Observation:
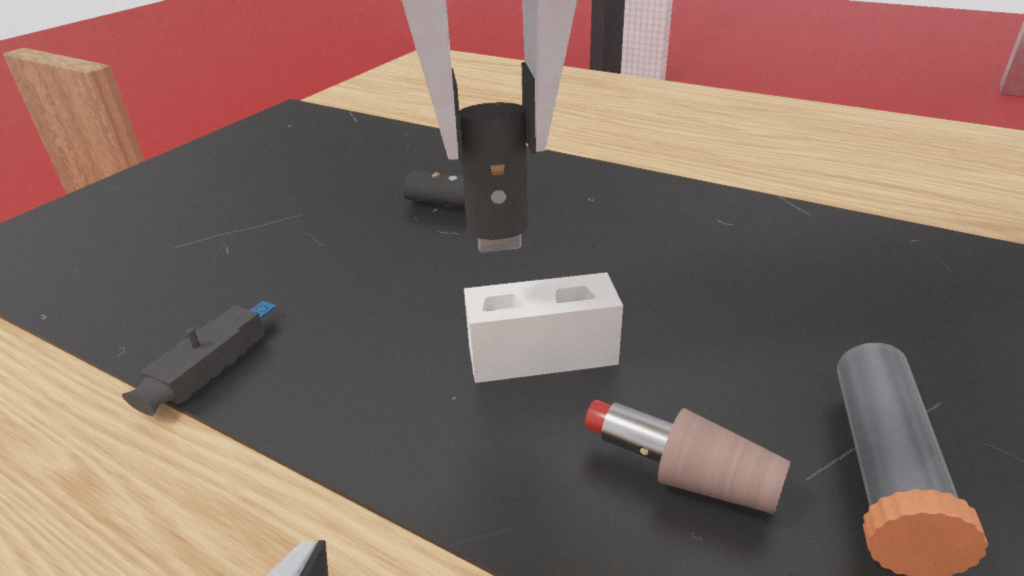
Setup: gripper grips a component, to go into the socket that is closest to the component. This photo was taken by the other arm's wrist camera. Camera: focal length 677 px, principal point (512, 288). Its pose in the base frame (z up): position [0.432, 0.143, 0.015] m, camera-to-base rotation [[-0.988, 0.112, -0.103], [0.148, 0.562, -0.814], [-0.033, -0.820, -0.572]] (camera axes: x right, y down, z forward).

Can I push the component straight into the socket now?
Yes. It's lined up and straight, so guide it straight in.
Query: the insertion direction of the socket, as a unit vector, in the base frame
[0.00, 0.00, -1.00]
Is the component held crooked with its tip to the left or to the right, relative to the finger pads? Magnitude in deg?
0°
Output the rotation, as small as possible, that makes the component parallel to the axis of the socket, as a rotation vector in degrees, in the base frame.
[0, 0, 0]
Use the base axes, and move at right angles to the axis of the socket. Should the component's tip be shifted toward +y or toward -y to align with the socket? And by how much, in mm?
0.0 mm
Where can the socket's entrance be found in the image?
(501, 302)
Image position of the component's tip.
(498, 244)
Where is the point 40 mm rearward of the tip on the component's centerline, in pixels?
(493, 137)
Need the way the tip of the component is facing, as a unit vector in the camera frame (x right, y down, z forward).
[0.03, 0.82, 0.57]
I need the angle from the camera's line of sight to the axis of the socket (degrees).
54°
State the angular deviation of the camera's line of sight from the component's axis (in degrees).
59°
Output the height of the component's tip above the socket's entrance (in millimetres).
25.4 mm
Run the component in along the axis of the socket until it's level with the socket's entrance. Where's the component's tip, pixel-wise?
(501, 302)
